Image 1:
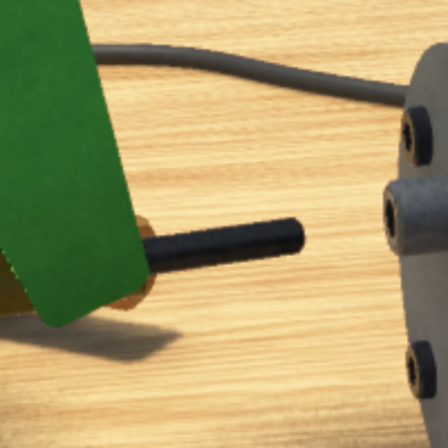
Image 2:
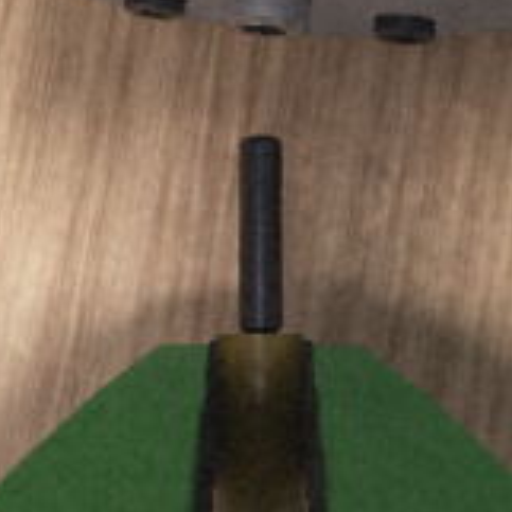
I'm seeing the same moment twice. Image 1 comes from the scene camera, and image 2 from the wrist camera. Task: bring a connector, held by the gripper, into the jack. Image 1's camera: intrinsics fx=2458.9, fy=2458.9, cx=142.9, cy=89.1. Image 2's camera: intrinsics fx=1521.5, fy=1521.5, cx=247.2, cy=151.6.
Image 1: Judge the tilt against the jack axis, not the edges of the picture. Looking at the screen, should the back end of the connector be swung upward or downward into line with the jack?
upward
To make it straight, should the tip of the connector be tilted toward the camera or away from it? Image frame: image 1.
The tip should be tilted 5.4° toward the camera.
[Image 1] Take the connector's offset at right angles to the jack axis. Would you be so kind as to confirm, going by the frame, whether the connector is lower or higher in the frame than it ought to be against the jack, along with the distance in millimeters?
Lower, 1 mm
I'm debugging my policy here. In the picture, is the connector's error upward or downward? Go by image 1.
Downward
